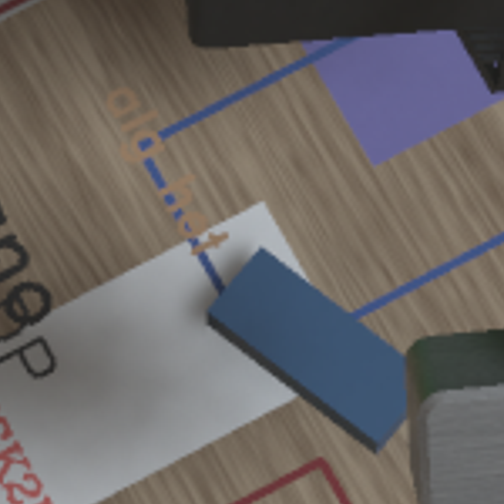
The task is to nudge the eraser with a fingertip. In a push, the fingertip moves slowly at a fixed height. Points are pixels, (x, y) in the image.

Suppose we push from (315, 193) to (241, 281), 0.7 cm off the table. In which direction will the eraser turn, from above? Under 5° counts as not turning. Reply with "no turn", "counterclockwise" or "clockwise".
counterclockwise
